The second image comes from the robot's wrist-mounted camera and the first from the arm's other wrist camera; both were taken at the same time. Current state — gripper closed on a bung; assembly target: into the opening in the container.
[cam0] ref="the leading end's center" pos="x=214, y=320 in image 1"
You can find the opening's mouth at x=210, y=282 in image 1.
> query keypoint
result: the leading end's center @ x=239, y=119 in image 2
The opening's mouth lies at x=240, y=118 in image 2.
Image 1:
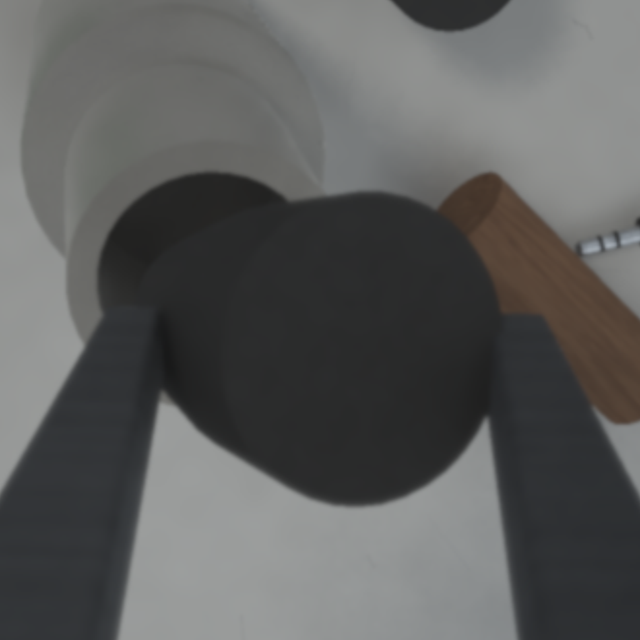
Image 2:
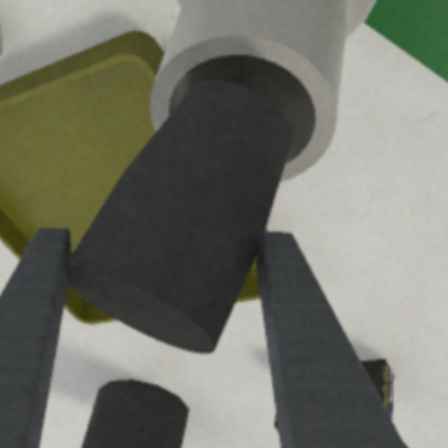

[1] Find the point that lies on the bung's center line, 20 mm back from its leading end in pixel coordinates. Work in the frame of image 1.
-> x=295, y=337
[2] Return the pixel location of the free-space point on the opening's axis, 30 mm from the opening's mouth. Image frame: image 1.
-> x=249, y=418
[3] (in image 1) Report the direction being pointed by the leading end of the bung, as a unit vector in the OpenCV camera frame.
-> [-0.39, -0.15, 0.91]
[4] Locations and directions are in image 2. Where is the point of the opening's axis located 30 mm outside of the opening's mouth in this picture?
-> x=207, y=263
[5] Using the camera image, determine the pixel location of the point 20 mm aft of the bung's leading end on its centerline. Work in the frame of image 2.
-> x=180, y=229
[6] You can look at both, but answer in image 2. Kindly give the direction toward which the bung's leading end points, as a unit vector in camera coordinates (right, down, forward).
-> [0.46, -0.86, 0.24]
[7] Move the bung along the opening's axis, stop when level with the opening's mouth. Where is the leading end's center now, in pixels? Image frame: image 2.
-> x=242, y=104
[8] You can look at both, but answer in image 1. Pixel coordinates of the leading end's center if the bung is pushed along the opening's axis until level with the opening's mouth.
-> x=210, y=306
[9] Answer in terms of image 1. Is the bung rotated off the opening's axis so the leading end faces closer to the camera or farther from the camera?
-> farther
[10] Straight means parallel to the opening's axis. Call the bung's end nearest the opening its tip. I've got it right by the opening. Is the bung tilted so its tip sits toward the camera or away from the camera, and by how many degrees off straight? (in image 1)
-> Tip away from the camera, 14°
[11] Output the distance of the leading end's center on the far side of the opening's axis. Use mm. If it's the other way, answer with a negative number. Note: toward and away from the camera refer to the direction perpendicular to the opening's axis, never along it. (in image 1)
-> 2.7
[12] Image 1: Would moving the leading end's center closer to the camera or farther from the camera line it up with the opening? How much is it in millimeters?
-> 2.7 mm closer
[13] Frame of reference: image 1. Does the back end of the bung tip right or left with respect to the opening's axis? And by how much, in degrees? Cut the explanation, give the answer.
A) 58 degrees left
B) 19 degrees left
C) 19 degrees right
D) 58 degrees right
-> C
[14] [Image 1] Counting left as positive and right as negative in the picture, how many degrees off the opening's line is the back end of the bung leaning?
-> -19°
